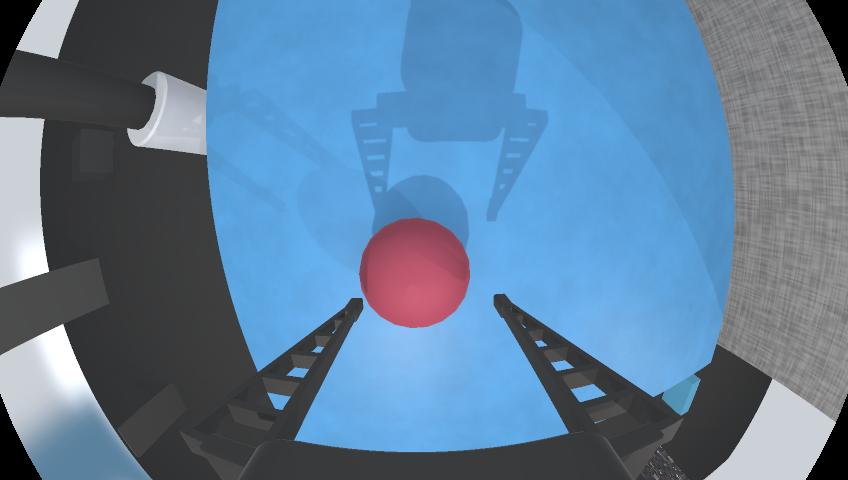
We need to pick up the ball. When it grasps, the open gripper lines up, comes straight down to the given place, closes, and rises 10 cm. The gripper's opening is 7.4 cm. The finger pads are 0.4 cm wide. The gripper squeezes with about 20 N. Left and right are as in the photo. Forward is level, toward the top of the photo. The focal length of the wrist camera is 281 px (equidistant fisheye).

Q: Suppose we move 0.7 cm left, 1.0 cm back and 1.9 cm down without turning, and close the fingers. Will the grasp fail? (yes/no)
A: yes
